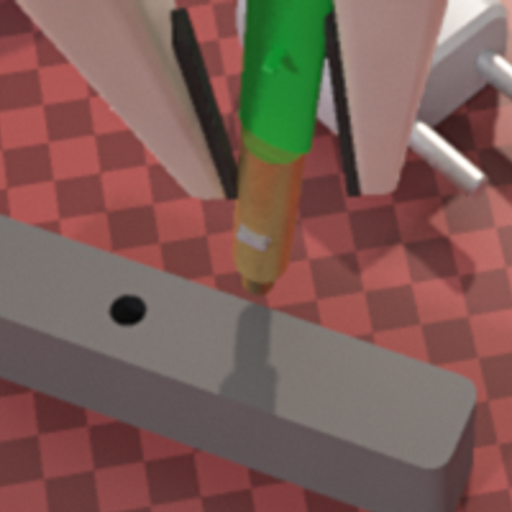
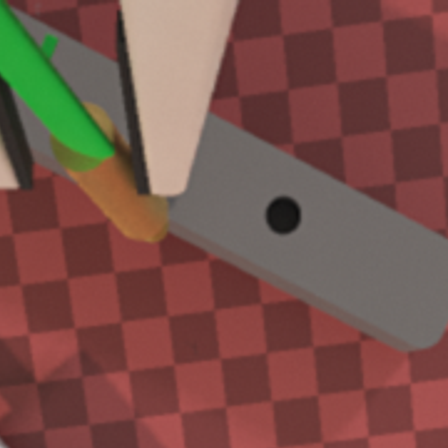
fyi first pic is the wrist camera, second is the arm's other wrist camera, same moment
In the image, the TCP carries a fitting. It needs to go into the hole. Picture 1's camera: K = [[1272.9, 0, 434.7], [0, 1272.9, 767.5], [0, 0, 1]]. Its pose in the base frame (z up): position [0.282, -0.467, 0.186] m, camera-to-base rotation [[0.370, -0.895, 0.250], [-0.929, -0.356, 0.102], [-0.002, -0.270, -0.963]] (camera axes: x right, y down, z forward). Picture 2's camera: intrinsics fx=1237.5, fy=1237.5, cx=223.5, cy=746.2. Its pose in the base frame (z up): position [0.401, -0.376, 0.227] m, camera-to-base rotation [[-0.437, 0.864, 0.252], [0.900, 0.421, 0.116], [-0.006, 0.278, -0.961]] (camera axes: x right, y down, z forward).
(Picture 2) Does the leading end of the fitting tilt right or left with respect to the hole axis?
right
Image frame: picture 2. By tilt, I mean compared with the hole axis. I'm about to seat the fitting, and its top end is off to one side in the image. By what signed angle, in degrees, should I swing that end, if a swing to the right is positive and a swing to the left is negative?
10°
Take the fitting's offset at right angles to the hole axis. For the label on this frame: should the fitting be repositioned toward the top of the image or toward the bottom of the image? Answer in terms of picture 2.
Top
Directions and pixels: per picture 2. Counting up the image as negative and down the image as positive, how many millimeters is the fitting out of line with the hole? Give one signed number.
+1.8 mm
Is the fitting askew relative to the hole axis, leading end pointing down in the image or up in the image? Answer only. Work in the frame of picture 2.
down
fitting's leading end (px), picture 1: (258, 280)
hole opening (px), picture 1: (128, 310)
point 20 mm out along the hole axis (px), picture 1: (93, 219)
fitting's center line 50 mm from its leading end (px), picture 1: (283, 59)
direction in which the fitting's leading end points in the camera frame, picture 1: [-0.19, 0.12, 0.97]
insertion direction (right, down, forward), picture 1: [0.00, 0.27, 0.96]
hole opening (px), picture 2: (283, 215)
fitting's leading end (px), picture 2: (153, 226)
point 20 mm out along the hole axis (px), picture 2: (289, 196)
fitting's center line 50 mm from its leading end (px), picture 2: (46, 93)
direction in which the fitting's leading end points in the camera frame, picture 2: [0.19, -0.11, 0.98]
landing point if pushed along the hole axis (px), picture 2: (154, 228)
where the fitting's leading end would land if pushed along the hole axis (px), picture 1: (260, 291)
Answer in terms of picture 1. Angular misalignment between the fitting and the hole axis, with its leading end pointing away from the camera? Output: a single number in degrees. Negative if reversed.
12
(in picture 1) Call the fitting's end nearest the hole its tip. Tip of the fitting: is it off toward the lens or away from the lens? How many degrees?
Away from the lens, 12°
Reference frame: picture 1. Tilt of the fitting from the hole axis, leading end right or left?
left
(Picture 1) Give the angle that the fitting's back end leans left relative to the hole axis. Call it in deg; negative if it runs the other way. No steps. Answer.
-8
